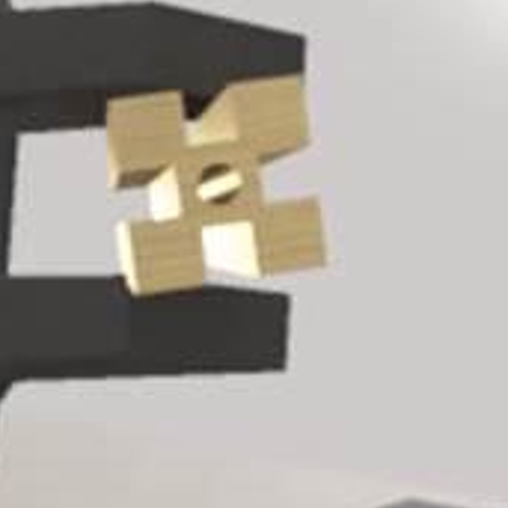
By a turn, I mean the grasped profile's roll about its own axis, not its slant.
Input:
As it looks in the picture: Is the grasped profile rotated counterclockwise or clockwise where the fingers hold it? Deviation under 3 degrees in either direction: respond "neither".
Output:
counterclockwise
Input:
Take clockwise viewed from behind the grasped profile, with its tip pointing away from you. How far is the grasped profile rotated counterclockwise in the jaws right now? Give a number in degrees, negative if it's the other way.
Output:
-12.0
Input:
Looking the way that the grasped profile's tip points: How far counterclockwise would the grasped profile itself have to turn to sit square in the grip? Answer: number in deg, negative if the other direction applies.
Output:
12.0
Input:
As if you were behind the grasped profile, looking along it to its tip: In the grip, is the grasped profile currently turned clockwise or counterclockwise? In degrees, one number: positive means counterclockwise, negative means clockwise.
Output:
-12.0
